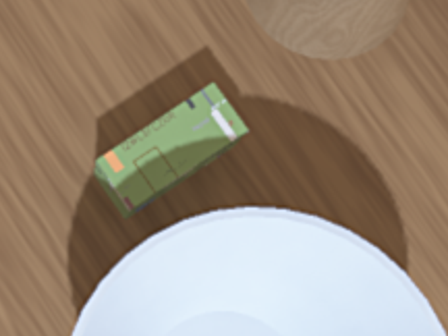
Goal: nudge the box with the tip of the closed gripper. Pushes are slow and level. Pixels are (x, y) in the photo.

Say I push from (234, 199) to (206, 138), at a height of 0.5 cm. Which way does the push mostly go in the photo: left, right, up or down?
up

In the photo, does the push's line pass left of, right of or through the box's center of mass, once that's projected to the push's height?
Right of it

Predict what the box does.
It slides, and turns counterclockwise by about 20° (seen from above).
